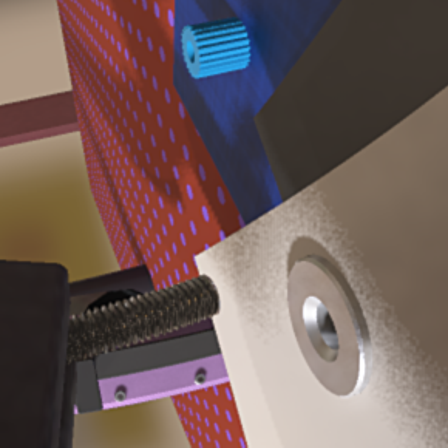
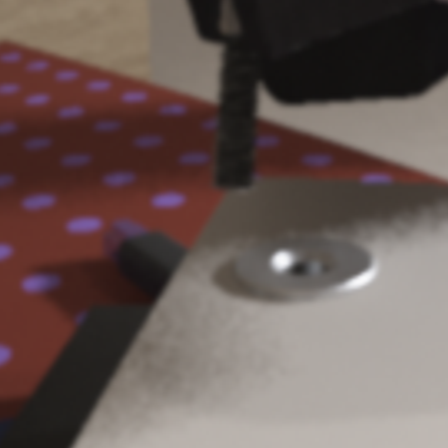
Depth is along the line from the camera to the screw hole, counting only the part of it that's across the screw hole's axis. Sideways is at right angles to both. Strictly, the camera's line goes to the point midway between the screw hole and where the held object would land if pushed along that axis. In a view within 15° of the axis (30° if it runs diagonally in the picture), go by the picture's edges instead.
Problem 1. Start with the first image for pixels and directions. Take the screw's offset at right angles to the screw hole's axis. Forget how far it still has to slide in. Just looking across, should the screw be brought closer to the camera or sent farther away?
closer
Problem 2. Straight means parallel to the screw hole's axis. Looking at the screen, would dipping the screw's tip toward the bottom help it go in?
Yes
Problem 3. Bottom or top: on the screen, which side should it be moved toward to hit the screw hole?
bottom
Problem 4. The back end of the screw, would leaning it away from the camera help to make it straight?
Yes
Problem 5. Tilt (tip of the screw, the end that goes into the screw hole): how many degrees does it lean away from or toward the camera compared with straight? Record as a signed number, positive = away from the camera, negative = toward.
8°
